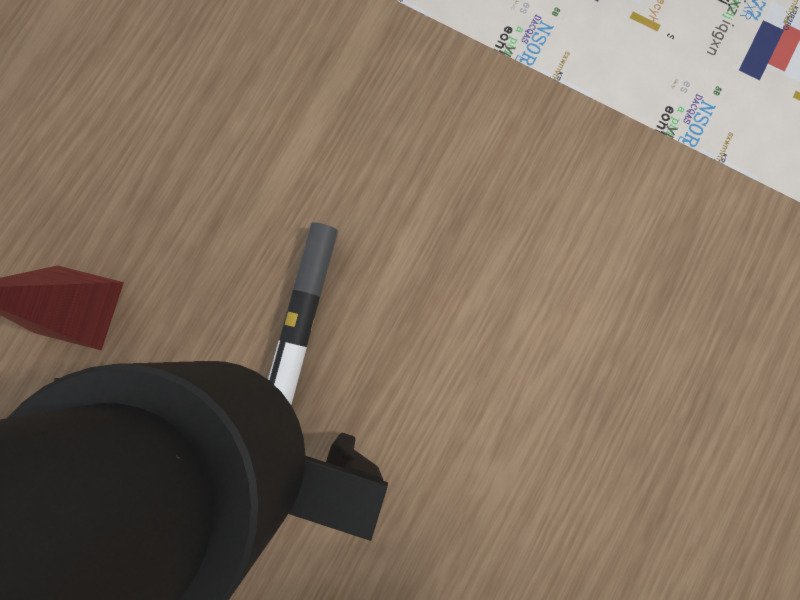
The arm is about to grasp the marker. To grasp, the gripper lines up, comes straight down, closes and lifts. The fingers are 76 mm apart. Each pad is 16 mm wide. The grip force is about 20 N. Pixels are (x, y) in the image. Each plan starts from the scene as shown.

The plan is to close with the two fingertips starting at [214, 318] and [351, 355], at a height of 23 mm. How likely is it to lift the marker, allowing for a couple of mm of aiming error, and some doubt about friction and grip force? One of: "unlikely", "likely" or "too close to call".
unlikely

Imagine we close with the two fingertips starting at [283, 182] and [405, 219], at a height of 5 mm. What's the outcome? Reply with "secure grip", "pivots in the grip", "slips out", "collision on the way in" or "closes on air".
closes on air

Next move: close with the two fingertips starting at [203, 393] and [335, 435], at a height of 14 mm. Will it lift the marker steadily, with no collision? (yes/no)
no

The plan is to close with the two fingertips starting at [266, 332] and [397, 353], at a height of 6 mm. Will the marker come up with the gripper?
No.

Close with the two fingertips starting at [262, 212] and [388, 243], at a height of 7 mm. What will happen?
It's held firmly, and lifts cleanly.

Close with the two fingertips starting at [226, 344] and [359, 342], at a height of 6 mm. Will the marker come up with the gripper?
No
